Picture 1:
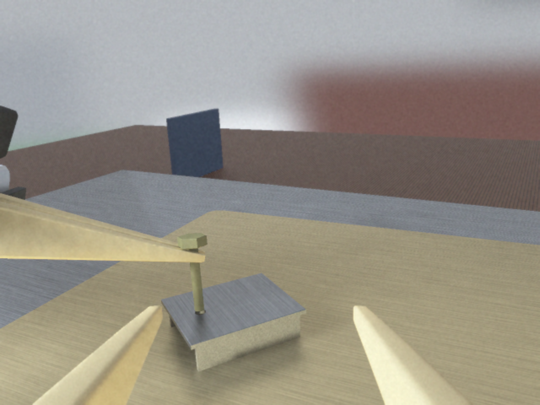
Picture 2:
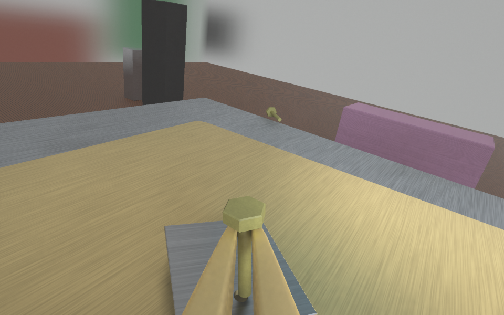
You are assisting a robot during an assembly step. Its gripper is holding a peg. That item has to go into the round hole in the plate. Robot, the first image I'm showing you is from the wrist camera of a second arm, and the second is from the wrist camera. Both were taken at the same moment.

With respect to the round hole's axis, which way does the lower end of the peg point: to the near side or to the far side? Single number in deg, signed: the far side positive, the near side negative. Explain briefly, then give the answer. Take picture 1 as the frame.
If it were straight, the peg would be seen about 61° from end-on
It's seen about 69° from end-on
Its rear end leans 69 - 61 = 8° to the far side, so its lower end points to the near side
Answer: -8
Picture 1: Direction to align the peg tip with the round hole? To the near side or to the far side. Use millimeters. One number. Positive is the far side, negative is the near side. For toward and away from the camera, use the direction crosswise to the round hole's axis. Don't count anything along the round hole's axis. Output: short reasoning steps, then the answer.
Picture 1: lower end at (199, 310), round hole at (200, 312)
Picture 2: lower end at (244, 292), round hole at (241, 295)
Let g be the gap along the axis, d the offset away from picture 1's camera, and s the offset to the right in picture 1
s ≈ -0.3 mm
In picture 1 it looks 1.3 mm out along the axis: 0.87 g + 0.49 d = 1.3
In picture 2 it looks 1.4 mm across the axis (right is positive): -0.99 d - 0.15 s = 1.4
Solving: g = 2.3 mm, d = -1.4 mm
Answer: 1.4
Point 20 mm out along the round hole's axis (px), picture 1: (197, 282)
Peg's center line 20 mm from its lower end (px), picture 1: (196, 278)
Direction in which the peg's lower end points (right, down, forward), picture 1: [0.08, 0.98, 0.17]
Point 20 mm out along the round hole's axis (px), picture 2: (246, 262)
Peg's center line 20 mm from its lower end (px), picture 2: (244, 259)
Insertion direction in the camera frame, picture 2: [-0.14, 0.91, 0.40]
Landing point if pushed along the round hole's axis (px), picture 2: (244, 296)
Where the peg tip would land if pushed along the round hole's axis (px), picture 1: (199, 313)
